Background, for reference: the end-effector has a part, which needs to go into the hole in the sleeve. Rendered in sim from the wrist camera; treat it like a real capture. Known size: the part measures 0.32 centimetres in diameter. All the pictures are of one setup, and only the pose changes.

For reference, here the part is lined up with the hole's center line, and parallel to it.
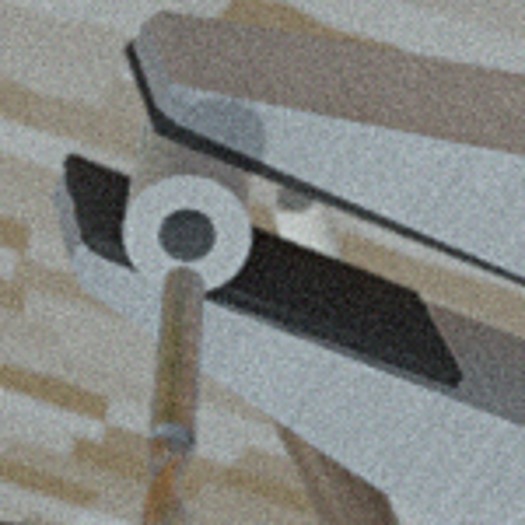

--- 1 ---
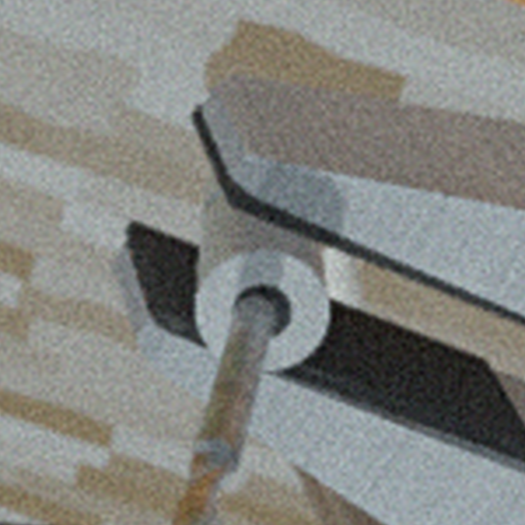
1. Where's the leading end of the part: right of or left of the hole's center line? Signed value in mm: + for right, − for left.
-0.6
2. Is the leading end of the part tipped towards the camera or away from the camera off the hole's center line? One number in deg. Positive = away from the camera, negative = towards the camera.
2
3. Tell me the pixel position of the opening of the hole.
[262, 312]
